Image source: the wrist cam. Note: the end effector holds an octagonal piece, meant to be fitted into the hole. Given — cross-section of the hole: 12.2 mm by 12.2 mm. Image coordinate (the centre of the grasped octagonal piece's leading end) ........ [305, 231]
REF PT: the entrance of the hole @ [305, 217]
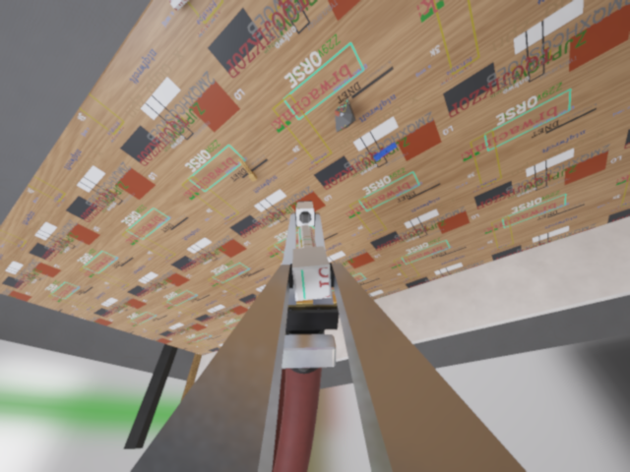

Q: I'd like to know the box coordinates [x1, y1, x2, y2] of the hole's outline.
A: [298, 211, 311, 223]
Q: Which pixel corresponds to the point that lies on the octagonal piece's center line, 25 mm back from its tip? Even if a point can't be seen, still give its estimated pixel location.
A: [306, 240]
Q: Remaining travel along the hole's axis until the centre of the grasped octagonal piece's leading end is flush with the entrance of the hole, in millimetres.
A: Hard to tell when looking along the axis: probably 15 to 39 mm. A look from the side would help.
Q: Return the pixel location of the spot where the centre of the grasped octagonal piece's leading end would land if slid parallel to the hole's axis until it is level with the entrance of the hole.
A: [305, 222]
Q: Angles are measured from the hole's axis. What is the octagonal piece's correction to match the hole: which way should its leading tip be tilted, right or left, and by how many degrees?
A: Right, 2 degrees
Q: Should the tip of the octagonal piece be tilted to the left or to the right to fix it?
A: The tip should be tilted to the right.
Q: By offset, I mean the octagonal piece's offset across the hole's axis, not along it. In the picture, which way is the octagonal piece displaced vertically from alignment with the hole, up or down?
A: Down
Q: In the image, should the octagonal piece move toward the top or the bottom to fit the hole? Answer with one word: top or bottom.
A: top
